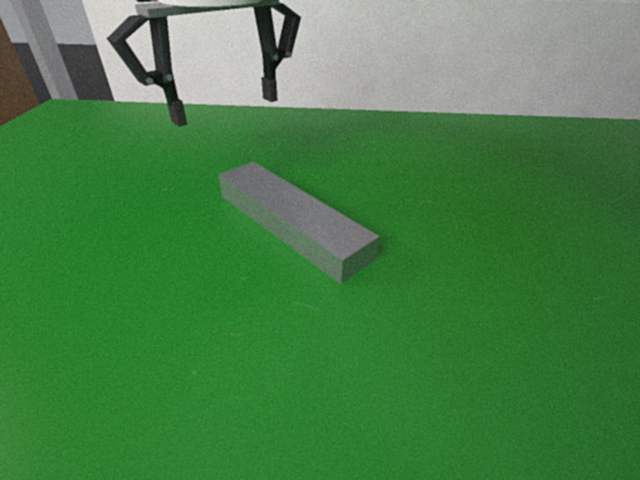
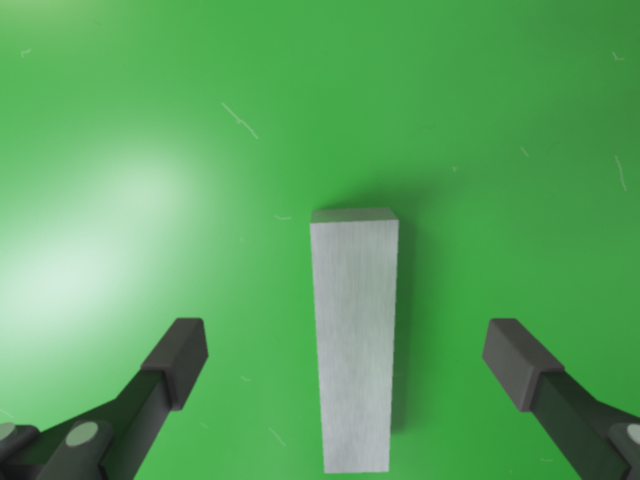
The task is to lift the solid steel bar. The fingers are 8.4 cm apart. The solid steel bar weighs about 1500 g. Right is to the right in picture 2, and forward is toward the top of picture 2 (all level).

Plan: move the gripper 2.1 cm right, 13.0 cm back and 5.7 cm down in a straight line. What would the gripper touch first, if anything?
Nothing
